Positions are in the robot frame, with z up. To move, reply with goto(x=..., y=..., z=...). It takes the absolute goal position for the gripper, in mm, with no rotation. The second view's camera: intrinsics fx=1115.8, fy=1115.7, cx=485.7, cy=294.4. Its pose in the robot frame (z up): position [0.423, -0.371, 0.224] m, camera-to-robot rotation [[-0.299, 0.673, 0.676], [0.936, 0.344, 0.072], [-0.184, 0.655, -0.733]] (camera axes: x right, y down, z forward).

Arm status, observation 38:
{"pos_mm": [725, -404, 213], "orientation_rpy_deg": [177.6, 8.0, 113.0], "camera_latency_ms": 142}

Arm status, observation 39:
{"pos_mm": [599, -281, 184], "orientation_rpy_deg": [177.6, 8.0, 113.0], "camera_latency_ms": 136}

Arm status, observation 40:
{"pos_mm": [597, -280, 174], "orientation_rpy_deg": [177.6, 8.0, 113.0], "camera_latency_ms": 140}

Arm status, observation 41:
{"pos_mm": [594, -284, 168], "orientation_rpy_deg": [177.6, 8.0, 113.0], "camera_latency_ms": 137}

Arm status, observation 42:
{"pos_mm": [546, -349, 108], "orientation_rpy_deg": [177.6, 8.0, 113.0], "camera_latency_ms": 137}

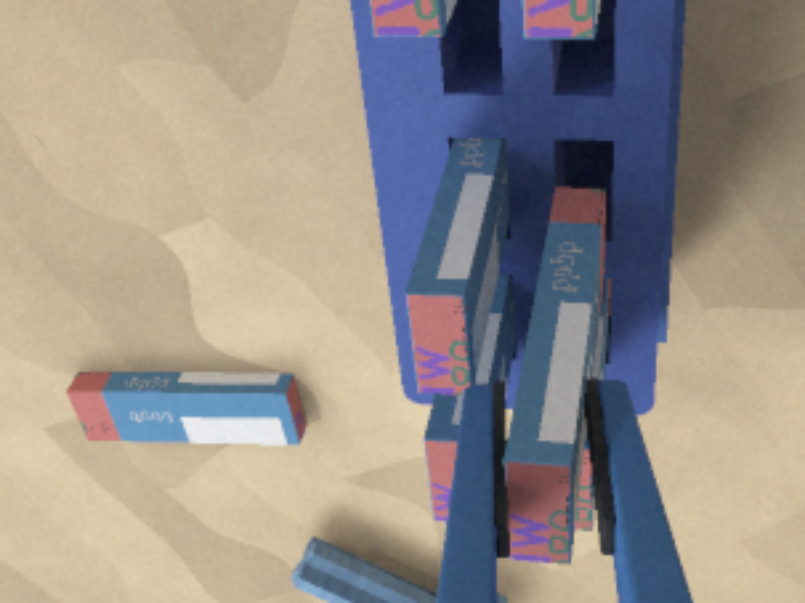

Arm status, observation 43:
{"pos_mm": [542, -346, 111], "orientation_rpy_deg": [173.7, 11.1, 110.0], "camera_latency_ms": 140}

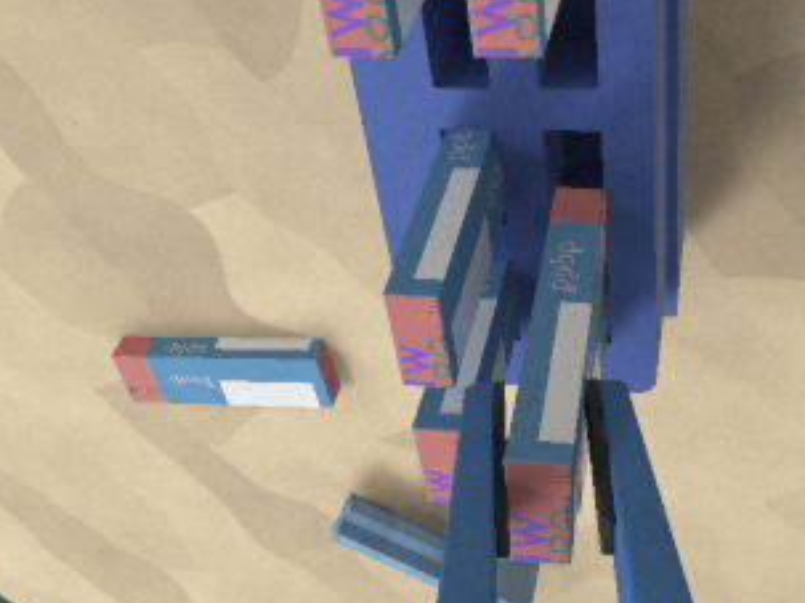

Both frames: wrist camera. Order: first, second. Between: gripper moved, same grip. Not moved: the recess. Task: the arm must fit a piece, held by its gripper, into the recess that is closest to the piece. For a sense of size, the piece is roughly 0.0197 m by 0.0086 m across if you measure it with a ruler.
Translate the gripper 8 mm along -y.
goto(x=542, y=-354, z=111)
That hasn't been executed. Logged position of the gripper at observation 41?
[594, -284, 168]
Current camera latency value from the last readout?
140 ms
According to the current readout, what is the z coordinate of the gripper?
111
